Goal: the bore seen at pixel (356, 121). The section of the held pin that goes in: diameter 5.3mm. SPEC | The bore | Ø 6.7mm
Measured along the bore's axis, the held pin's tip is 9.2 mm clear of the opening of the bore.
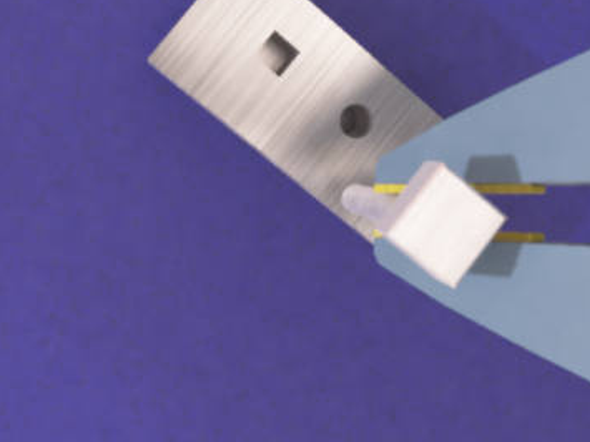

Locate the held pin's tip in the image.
[355, 198]
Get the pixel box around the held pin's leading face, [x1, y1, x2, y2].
[341, 184, 368, 212]
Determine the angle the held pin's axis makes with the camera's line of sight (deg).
12 deg
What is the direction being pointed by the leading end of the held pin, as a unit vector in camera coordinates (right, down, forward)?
[-0.26, -0.06, 0.96]
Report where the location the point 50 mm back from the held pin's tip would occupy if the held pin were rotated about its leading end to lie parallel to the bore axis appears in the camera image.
[432, 238]
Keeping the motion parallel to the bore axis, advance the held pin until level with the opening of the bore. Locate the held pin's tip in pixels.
[345, 193]
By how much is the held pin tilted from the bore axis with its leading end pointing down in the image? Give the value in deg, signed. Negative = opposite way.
3
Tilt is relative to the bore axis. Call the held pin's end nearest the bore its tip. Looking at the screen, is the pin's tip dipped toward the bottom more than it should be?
Yes
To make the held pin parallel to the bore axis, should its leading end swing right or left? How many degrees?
0 deg
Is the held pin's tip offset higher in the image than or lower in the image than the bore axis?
Lower
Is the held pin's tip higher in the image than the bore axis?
No
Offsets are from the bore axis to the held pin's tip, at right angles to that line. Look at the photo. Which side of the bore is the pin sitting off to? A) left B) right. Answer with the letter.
A
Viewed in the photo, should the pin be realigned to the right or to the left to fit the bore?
Right
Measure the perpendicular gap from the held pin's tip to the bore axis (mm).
14.2 mm
